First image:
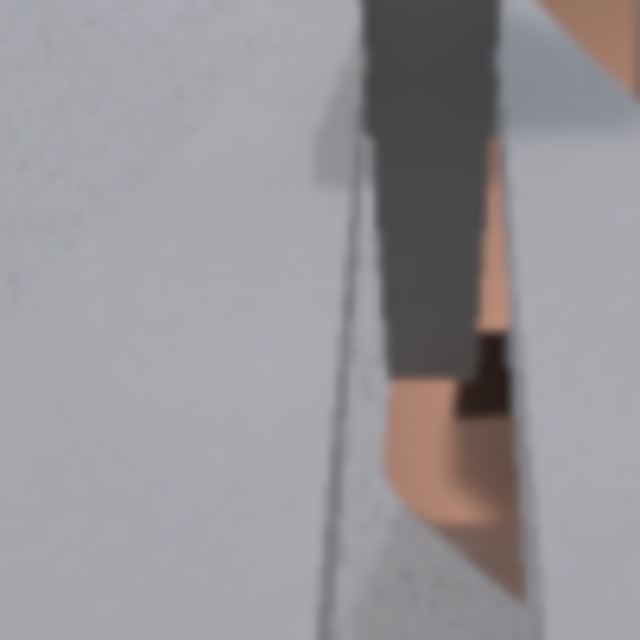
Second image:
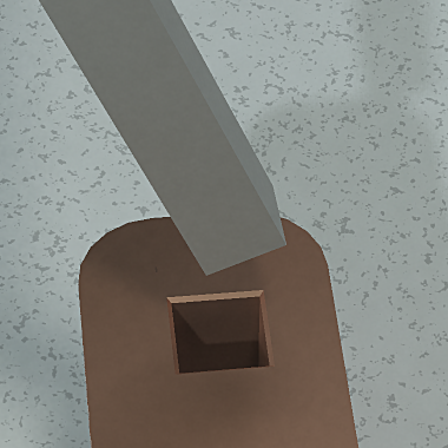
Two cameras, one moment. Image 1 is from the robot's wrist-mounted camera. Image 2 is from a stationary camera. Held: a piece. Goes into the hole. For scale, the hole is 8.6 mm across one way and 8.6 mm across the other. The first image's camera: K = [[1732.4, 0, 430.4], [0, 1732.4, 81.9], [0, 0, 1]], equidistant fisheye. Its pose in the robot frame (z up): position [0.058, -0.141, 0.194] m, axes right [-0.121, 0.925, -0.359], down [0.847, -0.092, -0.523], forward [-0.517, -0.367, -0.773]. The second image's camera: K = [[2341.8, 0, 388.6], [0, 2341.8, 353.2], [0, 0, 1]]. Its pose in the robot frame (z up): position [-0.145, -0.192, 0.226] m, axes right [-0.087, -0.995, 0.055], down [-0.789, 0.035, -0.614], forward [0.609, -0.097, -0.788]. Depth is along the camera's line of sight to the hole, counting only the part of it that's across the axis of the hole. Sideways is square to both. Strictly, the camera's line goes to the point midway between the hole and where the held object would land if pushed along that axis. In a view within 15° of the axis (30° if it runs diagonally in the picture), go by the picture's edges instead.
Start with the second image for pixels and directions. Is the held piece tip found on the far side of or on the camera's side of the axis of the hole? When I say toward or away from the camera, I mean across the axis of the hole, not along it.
Far side
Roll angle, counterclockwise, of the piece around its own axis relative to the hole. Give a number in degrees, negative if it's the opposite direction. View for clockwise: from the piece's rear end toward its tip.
3.2
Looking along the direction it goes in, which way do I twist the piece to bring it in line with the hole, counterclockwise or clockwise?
Twist it 3.2° clockwise.
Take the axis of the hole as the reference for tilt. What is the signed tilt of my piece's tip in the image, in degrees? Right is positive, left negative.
21.6°
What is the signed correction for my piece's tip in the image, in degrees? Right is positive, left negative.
-21.6°
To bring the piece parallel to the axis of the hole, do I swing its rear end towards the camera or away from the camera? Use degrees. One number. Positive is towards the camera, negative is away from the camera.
1.5
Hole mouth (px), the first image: (498, 373)
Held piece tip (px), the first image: (430, 339)
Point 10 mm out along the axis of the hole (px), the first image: (463, 330)
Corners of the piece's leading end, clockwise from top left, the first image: (387, 298), (474, 298), (475, 381), (386, 381)
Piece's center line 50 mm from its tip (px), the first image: (430, 66)
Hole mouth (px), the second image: (220, 331)
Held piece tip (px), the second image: (239, 230)
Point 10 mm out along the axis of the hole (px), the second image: (219, 264)
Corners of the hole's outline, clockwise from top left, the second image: (171, 300), (259, 293), (269, 363), (179, 370)
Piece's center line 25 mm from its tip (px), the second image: (132, 44)
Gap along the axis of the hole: 12.6 mm
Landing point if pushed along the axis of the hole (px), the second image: (239, 315)
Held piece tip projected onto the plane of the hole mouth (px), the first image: (477, 392)
